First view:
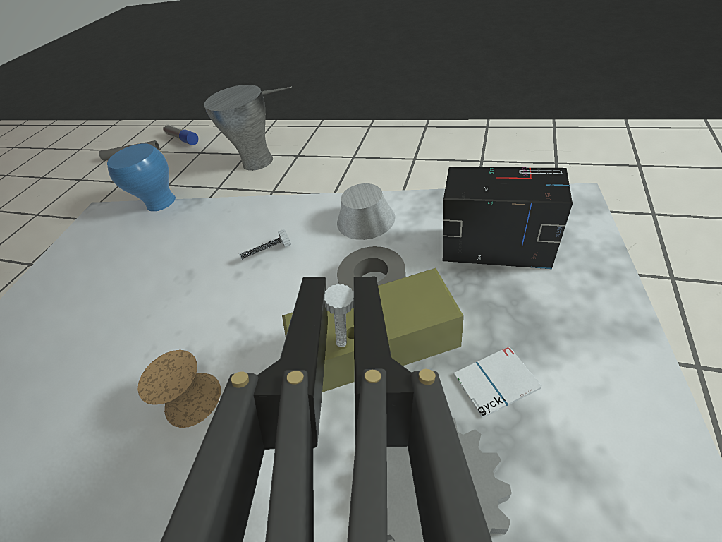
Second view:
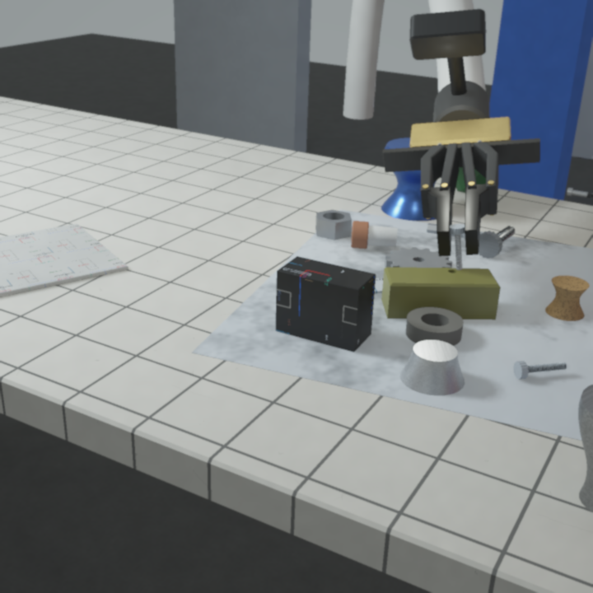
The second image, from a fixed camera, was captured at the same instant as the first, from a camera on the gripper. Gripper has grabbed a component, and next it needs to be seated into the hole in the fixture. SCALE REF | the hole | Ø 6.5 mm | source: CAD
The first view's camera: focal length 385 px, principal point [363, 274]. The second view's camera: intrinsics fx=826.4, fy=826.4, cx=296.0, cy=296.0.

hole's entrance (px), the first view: [352, 333]
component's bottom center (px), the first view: [341, 342]
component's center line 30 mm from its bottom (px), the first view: [339, 303]
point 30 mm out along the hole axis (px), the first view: [340, 292]
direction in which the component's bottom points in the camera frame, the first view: [-0.02, 0.66, 0.75]
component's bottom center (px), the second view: [459, 268]
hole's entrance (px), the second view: [452, 271]
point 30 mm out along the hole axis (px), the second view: [456, 234]
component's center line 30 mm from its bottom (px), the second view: [457, 232]
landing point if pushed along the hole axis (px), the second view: [459, 269]
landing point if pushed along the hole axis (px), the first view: [341, 343]
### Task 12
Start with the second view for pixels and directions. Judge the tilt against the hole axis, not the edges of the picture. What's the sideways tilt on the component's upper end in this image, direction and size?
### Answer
Left, 9°
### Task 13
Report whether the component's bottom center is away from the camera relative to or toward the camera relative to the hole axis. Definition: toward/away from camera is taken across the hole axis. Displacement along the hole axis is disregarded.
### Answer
away
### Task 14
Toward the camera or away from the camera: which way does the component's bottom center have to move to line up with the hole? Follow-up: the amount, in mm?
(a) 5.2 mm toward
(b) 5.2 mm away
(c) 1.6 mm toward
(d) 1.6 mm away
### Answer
a
